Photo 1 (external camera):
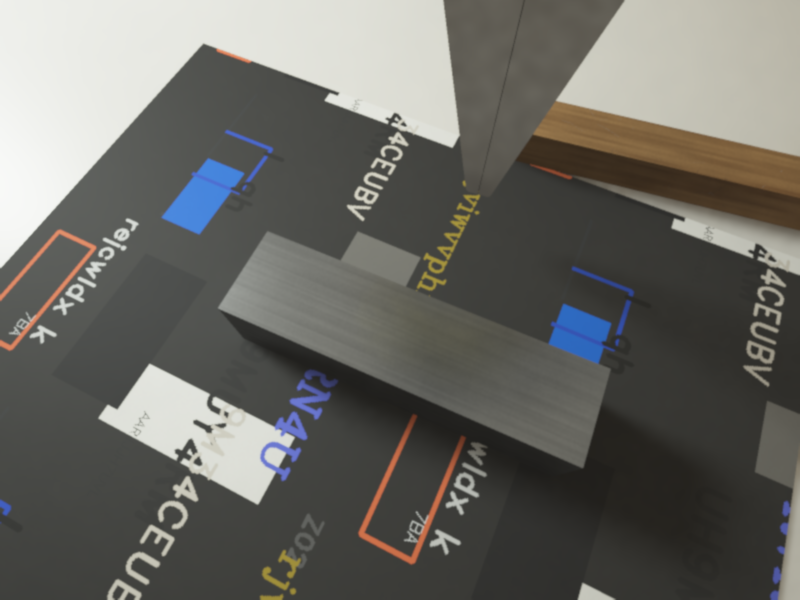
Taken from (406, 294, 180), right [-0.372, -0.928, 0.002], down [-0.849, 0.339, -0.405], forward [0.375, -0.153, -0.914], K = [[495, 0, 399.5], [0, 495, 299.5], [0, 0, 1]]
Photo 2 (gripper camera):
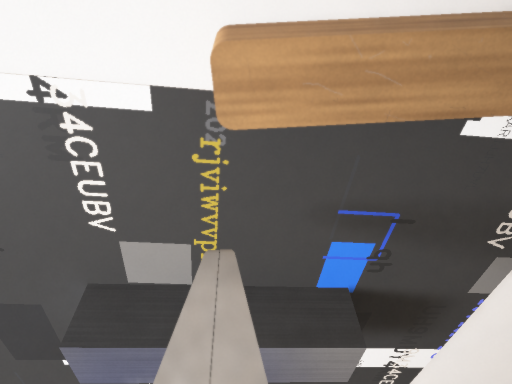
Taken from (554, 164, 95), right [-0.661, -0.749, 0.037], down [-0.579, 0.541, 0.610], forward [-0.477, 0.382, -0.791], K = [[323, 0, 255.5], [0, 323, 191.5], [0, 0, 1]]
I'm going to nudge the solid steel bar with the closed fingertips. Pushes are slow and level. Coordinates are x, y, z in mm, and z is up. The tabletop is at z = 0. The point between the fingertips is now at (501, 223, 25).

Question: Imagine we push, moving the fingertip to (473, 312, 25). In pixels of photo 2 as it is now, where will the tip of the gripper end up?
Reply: (129, 371)

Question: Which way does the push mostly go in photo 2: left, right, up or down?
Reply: down

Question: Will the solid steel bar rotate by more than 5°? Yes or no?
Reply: Yes
